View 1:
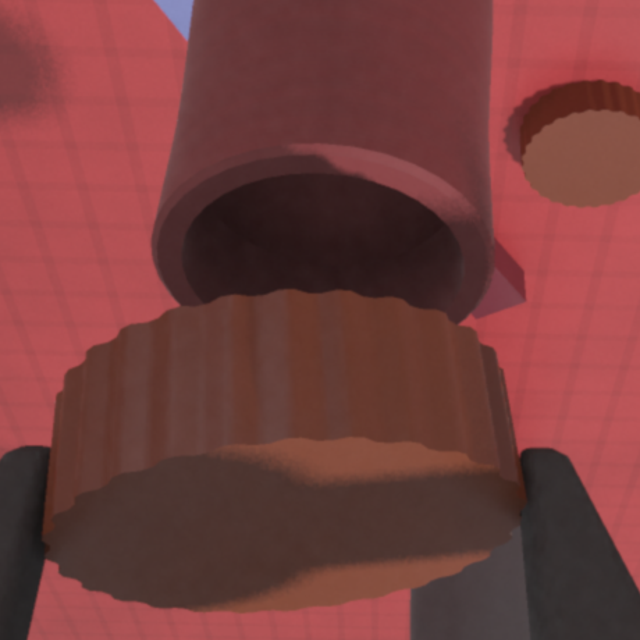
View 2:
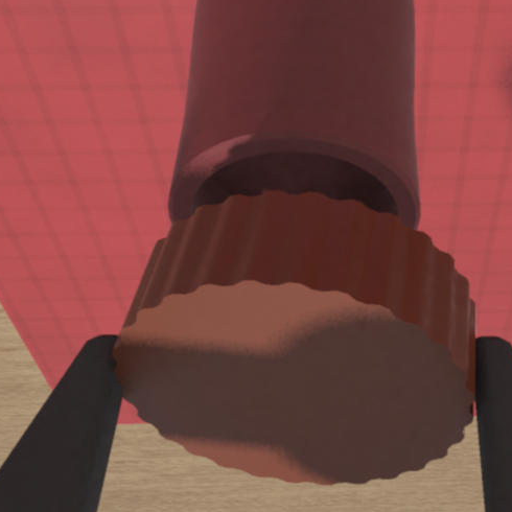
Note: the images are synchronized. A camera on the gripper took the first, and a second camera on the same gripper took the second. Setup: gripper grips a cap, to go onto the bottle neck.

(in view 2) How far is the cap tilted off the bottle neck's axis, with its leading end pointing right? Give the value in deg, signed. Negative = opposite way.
7
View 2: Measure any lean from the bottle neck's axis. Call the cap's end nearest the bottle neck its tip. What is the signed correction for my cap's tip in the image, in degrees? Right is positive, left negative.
-7°
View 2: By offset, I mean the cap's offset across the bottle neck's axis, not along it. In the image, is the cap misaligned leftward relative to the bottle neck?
No
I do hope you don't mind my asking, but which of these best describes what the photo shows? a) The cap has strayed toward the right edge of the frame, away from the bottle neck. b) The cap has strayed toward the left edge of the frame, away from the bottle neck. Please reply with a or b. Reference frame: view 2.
a
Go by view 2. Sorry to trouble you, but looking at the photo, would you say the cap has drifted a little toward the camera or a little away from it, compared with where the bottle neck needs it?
toward
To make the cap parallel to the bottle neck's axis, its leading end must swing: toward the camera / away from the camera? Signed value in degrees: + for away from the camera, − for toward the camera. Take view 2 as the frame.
-5
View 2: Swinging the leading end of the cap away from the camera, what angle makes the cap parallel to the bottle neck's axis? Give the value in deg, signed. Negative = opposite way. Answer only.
-5
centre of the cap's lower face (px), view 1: [285, 406]
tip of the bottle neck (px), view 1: [323, 269]
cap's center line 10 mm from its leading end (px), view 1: [290, 513]
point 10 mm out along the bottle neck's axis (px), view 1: [316, 354]
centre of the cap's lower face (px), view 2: [310, 307]
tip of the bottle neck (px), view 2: [295, 220]
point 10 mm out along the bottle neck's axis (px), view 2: [292, 283]
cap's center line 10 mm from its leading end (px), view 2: [296, 379]
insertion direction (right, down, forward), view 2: [-0.03, -0.72, 0.69]
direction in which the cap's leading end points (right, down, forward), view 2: [0.09, -0.65, 0.76]
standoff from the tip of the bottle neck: 15 mm
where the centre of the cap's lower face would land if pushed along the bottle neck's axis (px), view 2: [313, 212]
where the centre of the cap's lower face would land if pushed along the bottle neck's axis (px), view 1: [298, 279]
